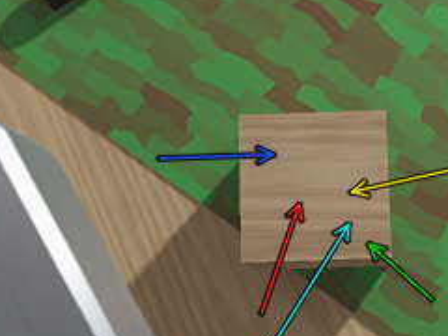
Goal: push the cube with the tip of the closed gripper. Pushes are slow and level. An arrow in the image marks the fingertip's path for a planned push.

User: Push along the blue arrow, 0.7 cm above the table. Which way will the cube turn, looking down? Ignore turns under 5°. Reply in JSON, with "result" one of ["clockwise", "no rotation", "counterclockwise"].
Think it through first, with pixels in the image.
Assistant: The push goes from [159, 158] to [272, 154].
In the image, it goes mostly right.
The center of mass is at [318, 194]. Projected to the push's height, it's at [320, 201].
The push's line passes above the center of mass.
Pushing right, above the center of mass, turns it clockwise.
Answer: {"result": "clockwise"}
